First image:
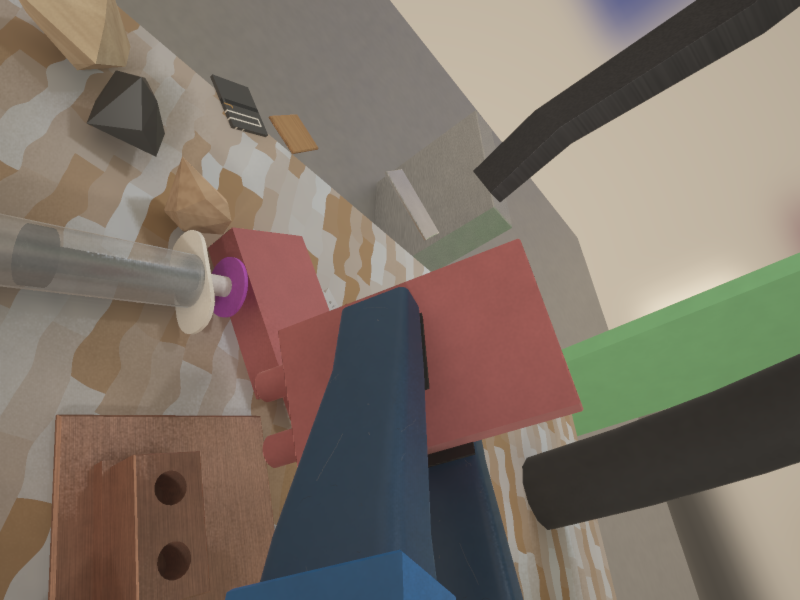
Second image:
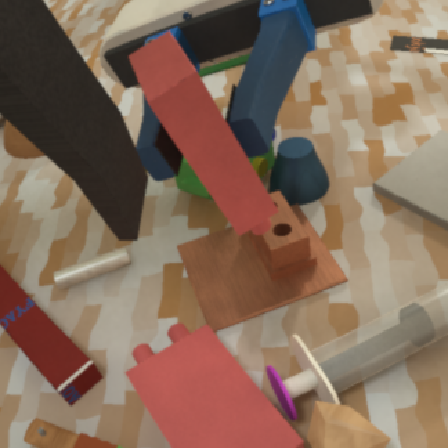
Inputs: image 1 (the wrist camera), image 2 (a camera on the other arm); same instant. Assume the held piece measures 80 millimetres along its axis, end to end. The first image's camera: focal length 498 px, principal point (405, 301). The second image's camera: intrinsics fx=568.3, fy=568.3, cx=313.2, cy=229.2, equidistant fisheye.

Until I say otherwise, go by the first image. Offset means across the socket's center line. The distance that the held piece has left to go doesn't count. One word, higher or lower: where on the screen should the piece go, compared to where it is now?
lower

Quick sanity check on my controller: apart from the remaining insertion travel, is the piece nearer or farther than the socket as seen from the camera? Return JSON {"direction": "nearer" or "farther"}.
{"direction": "farther"}

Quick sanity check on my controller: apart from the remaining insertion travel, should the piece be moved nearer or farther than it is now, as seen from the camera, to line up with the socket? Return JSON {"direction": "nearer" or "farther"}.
{"direction": "nearer"}

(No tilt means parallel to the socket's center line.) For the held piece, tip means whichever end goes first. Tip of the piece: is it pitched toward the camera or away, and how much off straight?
Toward, 15.8°

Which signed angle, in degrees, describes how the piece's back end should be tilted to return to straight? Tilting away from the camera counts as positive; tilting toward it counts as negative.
-15.8°

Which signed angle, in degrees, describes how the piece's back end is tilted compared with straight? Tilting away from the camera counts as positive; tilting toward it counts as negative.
+15.8°

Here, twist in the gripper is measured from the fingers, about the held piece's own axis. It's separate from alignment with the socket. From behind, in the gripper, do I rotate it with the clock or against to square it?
with
